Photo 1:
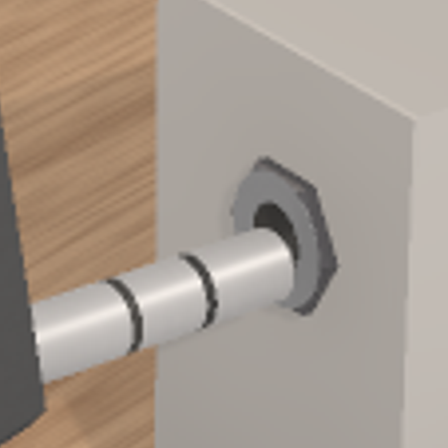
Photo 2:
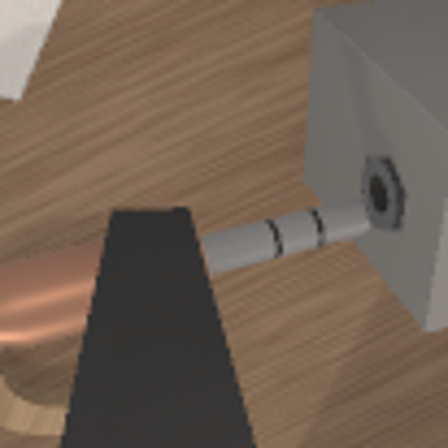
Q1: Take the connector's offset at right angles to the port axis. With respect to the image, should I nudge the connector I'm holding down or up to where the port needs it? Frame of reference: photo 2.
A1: up

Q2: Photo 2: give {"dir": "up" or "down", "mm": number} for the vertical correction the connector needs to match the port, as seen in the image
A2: {"dir": "up", "mm": 2.9}

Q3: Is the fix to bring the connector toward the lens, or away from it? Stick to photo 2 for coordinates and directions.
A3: Toward the lens, 2.1 mm.

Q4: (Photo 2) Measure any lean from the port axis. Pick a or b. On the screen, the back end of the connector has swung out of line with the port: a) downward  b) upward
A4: a

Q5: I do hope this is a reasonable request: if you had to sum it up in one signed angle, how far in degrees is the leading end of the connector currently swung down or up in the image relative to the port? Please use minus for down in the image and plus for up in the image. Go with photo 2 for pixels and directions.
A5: +2°
